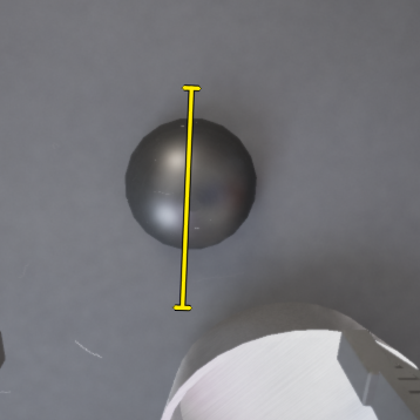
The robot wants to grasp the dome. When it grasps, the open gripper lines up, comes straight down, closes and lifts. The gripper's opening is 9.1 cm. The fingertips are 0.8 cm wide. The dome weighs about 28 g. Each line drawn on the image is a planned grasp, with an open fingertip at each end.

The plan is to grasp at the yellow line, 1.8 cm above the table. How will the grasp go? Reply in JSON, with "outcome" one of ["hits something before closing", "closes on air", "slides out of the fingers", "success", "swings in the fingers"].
{"outcome": "slides out of the fingers"}
